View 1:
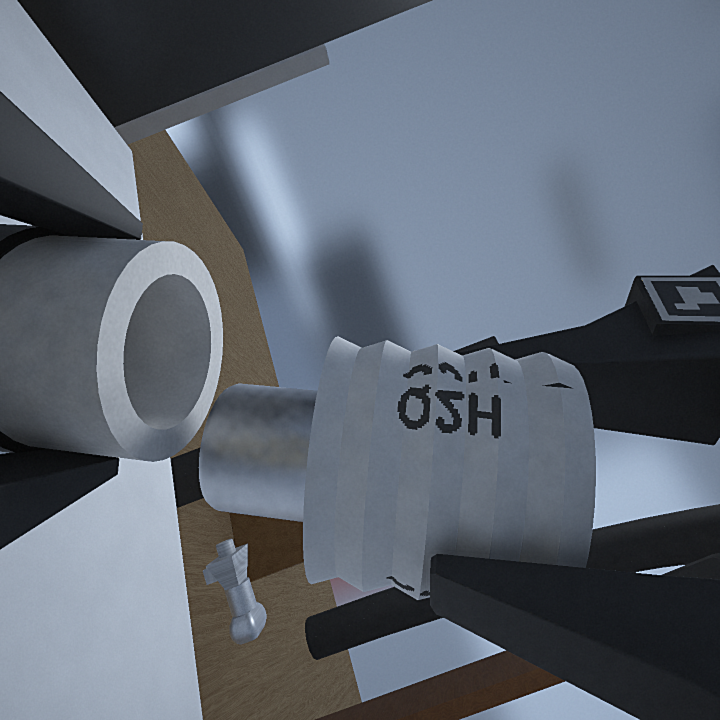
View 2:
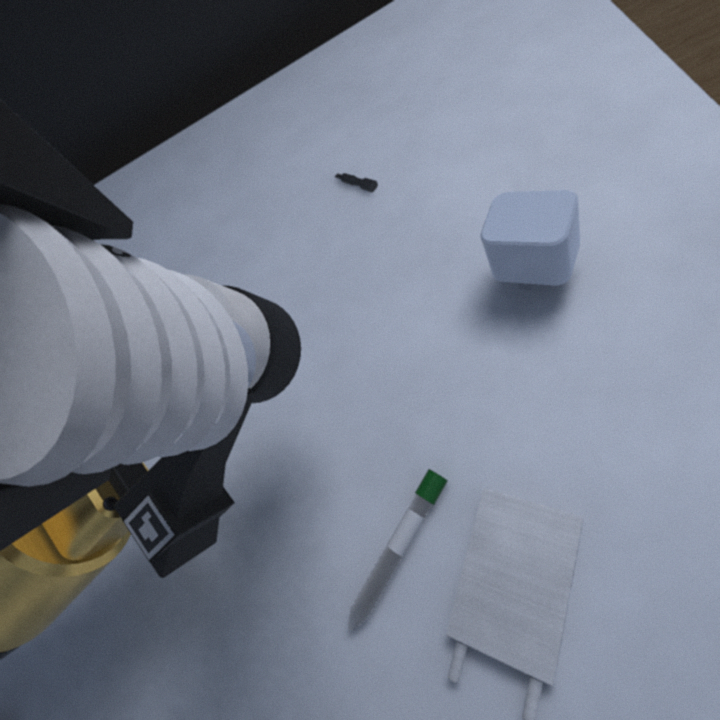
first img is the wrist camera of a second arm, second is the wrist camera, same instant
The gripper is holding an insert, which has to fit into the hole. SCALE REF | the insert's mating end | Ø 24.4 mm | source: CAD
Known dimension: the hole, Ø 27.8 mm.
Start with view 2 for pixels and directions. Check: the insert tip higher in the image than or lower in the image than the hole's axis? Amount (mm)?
Lower, 5.2 mm

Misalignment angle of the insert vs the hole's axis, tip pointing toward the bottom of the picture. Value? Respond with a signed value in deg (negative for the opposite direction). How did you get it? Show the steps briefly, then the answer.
Tip at (216, 362)
50 mm back along its center line: (48, 344)
If it were straight, that would be at (46, 348)
The difference has a component of 4.0 px toward the top of the picture
At about 6.21 px/mm, that's 4.0 / 6.21 = 0.6 mm
Its rear end leans asin(0.6 / 50) = 1° that way, so its tip points toward the bottom of the picture
Answer: 1

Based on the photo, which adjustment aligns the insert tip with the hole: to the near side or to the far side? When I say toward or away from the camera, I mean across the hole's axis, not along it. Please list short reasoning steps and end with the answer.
View 2: tip at (216, 362), hole at (178, 339)
View 1: tip at (227, 445), hole at (174, 352)
Let g be the gap along the axis, d the offset away from view 2's camera, and s the offset downward in view 2
s ≈ 5.2 mm
In view 2 it looks -10.2 mm out along the axis: 0.59 g + 0.81 d - 0.02 s = -10.2
In view 1 it looks 11.2 mm out along the axis: 0.86 g - 0.34 d - 0.38 s = 11.2
Solving: g = 8.1 mm, d = -18.3 mm
Answer: Far side
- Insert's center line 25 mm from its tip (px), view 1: (353, 458)
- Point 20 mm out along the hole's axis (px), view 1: (281, 361)
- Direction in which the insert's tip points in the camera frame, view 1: [-0.99, -0.08, 0.13]
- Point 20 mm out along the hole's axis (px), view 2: (128, 331)
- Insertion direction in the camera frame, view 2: [0.24, 0.05, 0.97]
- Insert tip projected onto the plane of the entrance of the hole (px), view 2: (231, 363)
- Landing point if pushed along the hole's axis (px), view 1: (189, 440)

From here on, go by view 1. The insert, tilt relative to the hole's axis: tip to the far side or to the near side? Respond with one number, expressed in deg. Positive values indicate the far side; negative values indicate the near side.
-1
